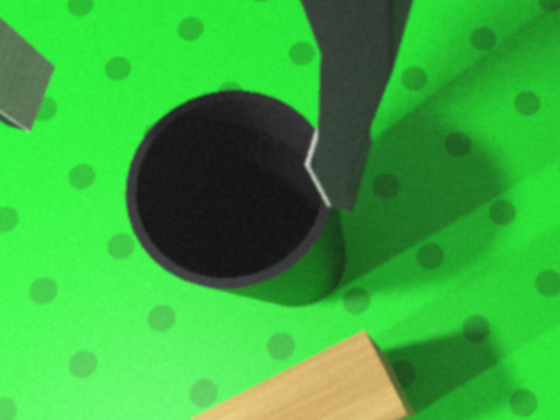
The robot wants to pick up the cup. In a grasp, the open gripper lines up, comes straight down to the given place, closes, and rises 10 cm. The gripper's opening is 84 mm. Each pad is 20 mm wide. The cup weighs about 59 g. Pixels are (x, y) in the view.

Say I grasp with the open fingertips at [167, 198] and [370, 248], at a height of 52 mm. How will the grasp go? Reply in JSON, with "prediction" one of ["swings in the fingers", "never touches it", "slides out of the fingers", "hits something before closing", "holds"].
{"prediction": "holds"}
